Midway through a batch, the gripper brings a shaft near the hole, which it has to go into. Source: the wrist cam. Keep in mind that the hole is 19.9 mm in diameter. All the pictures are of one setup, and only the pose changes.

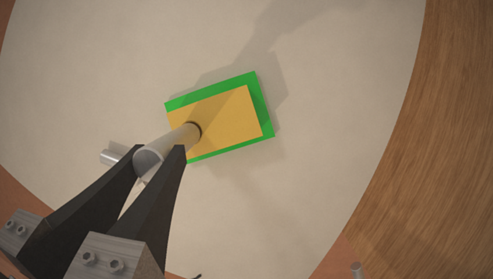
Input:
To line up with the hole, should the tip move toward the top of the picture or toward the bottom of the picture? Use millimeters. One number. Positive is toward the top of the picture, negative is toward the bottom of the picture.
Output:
0.0
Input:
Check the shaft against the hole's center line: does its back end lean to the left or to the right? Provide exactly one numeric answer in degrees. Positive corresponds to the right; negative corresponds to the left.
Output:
0
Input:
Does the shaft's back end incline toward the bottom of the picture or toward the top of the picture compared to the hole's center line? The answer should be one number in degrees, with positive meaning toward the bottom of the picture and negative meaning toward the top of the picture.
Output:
0
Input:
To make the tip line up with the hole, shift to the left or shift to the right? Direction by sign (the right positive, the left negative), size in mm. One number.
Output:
0.0
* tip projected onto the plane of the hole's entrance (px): (191, 132)
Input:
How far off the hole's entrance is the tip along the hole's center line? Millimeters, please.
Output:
Hard to tell from this far: roughly 0 to 20 mm. A closer look would help.

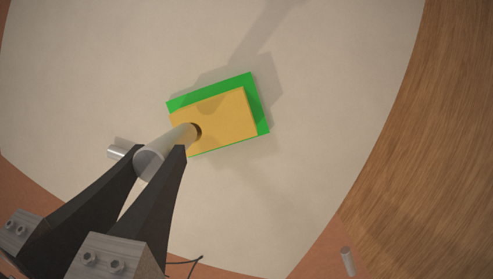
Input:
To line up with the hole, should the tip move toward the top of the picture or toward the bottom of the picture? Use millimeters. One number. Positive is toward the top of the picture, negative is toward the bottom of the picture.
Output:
-6.5
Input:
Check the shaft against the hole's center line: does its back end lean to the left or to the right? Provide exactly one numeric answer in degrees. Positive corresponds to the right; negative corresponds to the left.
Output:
2
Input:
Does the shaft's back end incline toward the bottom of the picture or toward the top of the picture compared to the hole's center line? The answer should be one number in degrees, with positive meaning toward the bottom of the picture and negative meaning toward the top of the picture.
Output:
-6
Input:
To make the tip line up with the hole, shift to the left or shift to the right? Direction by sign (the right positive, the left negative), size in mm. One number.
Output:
-1.3
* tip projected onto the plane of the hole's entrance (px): (192, 126)
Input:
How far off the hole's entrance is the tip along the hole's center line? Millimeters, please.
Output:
Hard to tell from this far: roughly 16 to 39 mm. A closer look would help.

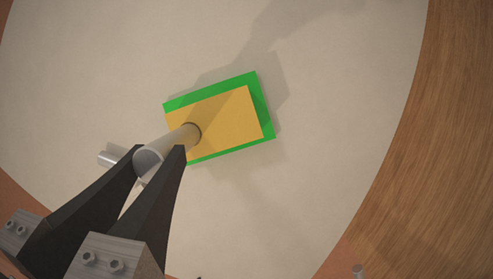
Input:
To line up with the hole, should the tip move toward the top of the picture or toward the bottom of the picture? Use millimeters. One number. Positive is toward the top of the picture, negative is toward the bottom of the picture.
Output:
0.0
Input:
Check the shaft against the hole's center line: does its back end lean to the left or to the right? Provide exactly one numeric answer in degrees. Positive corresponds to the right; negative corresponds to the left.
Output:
0
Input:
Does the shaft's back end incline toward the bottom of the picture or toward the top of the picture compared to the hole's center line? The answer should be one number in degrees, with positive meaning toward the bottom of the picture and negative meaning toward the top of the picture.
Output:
0
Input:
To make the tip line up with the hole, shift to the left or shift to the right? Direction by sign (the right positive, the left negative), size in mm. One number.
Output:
0.1
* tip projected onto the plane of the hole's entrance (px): (189, 134)
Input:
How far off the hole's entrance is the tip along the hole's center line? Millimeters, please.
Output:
Hard to tell from this far: roughly 0 to 14 mm. A closer look would help.

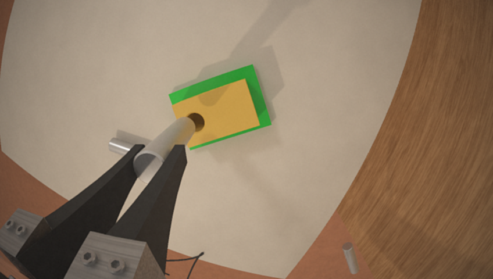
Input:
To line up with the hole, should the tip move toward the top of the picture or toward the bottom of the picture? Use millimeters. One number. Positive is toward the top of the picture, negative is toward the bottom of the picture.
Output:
-2.3
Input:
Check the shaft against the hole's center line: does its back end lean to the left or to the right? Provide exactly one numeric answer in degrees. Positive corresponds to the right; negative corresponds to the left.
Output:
3
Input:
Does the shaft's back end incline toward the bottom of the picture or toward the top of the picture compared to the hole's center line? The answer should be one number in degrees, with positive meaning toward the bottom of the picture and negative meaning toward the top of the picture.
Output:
0
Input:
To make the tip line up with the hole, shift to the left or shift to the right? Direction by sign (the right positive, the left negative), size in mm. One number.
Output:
2.4
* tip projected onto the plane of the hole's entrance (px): (192, 120)
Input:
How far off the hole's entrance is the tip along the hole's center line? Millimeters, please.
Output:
Hard to tell from this far: roughly 21 to 44 mm. A closer look would help.
